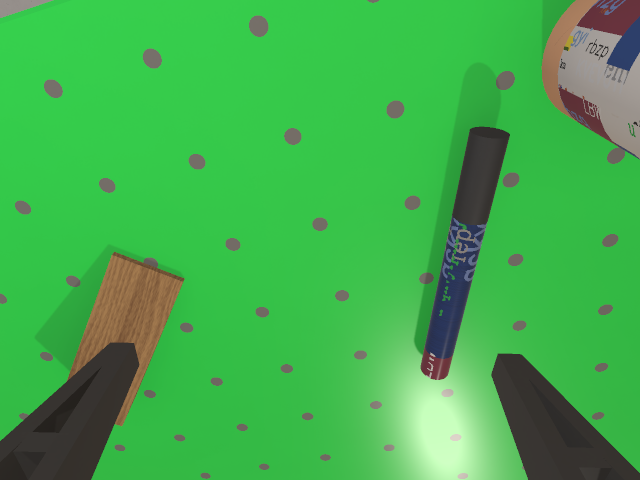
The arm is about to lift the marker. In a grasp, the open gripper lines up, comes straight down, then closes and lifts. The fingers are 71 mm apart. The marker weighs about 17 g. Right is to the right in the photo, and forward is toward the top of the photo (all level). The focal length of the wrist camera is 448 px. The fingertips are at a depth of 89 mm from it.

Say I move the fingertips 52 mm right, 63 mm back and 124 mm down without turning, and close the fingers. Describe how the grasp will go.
It's held firmly, and lifts cleanly.

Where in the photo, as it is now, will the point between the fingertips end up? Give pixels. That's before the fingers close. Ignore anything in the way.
(423, 267)

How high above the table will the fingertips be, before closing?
5 mm

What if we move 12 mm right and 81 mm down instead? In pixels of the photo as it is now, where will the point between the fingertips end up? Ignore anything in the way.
(353, 189)

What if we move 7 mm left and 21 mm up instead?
(271, 456)
